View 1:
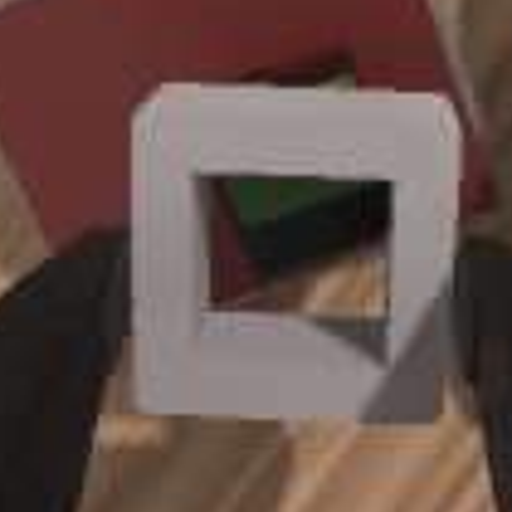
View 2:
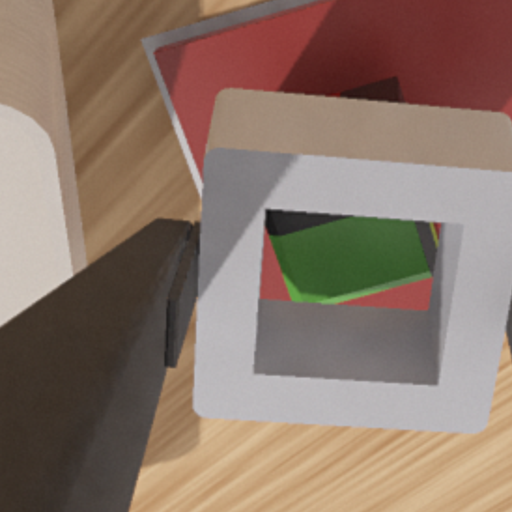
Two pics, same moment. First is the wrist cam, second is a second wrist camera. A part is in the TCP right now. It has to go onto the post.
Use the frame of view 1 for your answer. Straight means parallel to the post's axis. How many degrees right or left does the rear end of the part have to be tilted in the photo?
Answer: 2° right.
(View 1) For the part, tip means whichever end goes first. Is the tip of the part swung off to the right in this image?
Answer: Yes.
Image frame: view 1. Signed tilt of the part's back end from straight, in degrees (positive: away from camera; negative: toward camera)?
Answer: -6°
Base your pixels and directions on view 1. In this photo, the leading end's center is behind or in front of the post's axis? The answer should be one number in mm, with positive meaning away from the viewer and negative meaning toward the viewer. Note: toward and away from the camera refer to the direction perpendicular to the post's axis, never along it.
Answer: 2.9
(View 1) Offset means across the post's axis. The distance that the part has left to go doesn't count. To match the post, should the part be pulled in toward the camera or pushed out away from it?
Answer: Pulled in
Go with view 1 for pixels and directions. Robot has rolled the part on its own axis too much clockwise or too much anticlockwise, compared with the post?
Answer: clockwise
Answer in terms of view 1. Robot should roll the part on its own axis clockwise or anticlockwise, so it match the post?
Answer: anticlockwise
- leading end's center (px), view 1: x=298, y=230
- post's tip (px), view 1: x=303, y=195
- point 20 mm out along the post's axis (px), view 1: x=303, y=246
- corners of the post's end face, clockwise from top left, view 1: x=213, y=157, x=345, y=108, x=392, y=232, x=264, y=276
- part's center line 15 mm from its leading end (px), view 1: x=293, y=260
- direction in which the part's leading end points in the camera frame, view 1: [0.00, -0.30, 0.95]
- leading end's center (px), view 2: x=352, y=230
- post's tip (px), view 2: x=347, y=230
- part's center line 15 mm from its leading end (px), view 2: x=354, y=281
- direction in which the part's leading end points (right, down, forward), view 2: [-0.07, -0.50, 0.86]
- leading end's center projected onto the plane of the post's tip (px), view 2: x=353, y=213
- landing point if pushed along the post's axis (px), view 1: x=299, y=212
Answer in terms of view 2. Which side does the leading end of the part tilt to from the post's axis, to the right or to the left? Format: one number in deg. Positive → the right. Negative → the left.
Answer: -2
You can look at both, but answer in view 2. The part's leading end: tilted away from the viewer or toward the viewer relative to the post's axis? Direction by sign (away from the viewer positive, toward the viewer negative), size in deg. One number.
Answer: -6
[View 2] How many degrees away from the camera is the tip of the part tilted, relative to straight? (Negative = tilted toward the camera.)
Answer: -6°
